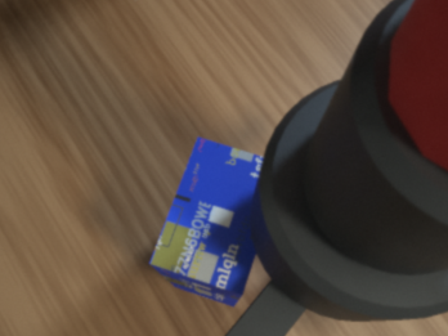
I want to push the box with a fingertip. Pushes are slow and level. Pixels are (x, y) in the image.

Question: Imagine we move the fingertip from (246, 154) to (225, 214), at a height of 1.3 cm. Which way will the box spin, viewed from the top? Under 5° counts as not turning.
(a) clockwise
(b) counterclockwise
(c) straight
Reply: c
